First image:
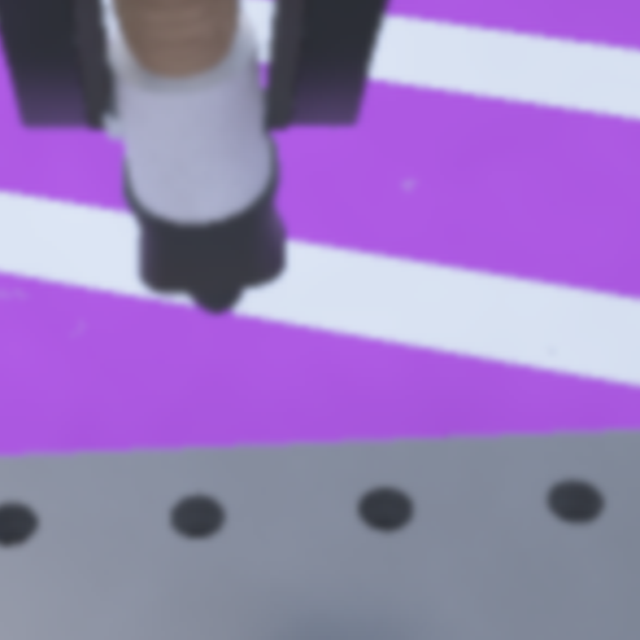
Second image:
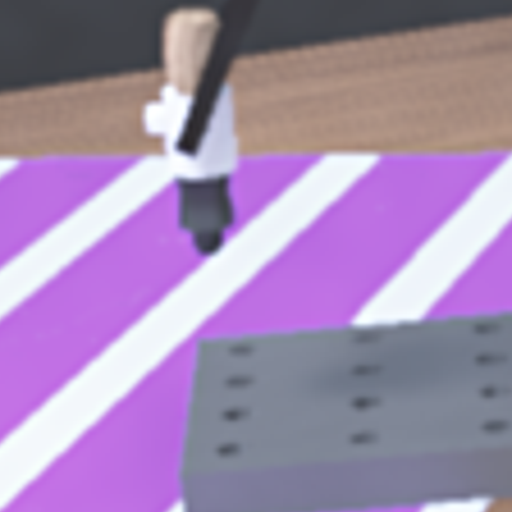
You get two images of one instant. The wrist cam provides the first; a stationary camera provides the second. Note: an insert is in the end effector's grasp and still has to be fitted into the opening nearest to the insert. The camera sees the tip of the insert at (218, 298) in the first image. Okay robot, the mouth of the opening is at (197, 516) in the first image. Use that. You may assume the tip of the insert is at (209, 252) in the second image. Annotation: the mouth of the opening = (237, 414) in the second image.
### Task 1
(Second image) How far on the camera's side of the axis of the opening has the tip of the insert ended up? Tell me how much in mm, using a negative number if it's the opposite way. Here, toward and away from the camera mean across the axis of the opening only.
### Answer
-3.3

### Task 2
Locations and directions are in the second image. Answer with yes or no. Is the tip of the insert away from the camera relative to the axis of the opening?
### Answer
Yes

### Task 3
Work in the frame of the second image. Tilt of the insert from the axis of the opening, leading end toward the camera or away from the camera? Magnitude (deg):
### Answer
Away, 4°

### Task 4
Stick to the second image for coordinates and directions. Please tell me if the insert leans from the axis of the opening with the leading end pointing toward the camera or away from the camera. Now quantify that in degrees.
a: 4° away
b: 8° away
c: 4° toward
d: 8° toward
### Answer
a

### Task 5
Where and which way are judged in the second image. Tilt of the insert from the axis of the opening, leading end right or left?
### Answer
Left

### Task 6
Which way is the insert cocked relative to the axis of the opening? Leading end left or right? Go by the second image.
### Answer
Left
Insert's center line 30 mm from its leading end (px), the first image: (182, 41)
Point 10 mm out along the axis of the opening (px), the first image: (193, 453)
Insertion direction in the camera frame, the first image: [0.05, 0.63, 0.78]
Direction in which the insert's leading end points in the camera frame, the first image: [0.11, 0.59, 0.80]
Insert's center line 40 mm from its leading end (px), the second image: (192, 33)
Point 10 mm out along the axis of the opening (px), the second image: (231, 361)
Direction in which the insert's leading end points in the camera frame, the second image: [0.03, 0.88, 0.48]
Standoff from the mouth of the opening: 29.5 mm
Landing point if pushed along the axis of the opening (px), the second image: (227, 409)
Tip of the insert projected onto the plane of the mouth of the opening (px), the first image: (227, 501)
